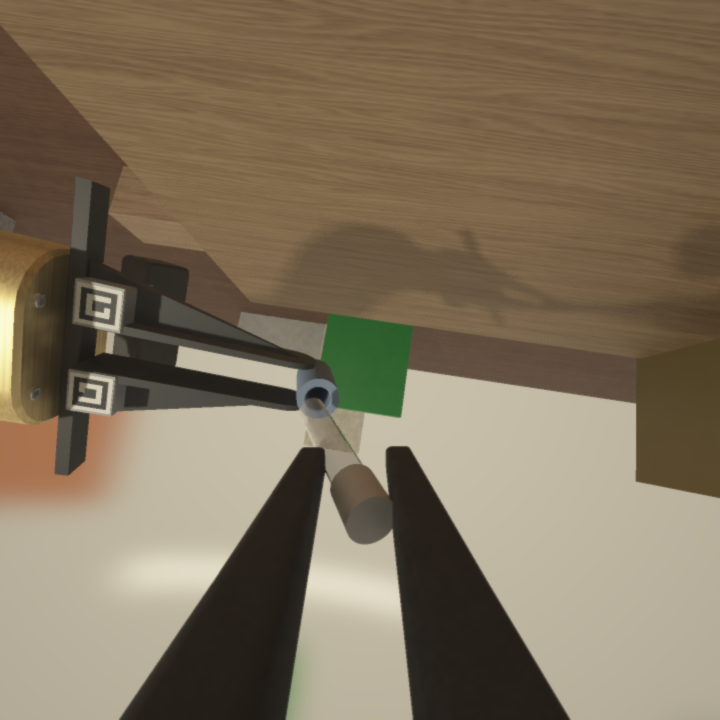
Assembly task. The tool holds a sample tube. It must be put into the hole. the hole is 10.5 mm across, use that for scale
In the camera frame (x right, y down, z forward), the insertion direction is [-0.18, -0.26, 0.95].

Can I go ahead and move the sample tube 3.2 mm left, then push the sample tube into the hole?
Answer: Not yet. That move goes the wrong way. Tilt the sample tube's back end 9.2° left, pivoting on its leading end. Shift the sample tube 3.2 mm right. Then push it straight in.
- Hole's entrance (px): [318, 399]
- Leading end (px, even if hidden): [311, 409]
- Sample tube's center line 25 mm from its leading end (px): [327, 438]
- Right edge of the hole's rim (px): [330, 397]
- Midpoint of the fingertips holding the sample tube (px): [355, 458]
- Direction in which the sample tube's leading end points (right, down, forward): [-0.33, -0.25, 0.91]
